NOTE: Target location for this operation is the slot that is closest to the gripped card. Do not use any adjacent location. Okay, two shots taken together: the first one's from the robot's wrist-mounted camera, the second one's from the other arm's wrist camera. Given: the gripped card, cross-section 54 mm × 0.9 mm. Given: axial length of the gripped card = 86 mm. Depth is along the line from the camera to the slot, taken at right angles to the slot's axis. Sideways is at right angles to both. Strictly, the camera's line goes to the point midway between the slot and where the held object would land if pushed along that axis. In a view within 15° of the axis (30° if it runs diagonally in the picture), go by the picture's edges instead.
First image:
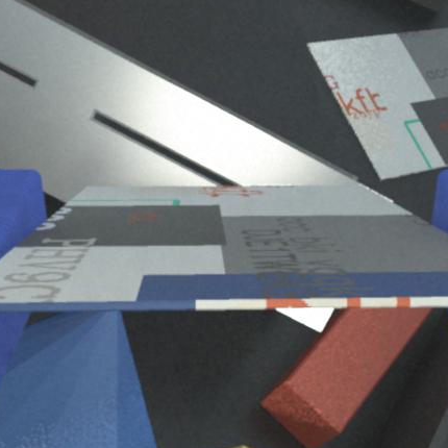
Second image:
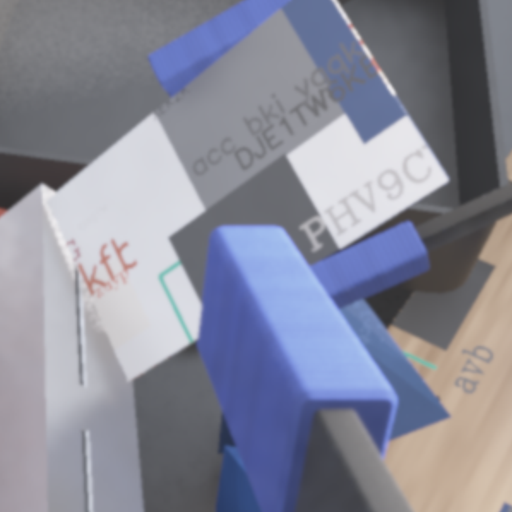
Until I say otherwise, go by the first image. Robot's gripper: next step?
Roll the gripped card 28° clockwise, as seen from its tail end. Shift the gripped card 2 mm to the left and 2 mm toward the top of the picture. Then slide it straight in.

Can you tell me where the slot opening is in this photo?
(217, 179)

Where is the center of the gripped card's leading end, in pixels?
(225, 187)

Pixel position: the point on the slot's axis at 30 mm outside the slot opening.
(215, 195)

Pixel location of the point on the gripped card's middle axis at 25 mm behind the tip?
(230, 206)

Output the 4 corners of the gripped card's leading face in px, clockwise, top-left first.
(94, 186), (354, 185), (354, 189), (94, 190)

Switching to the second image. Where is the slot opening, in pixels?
(79, 297)

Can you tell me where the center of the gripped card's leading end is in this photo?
(86, 288)

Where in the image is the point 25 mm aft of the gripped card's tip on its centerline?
(159, 234)

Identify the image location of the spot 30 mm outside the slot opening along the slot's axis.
(168, 236)

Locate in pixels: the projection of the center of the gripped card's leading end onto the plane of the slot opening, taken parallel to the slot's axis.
(80, 292)

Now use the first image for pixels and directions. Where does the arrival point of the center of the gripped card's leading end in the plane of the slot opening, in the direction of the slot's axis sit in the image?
(225, 186)
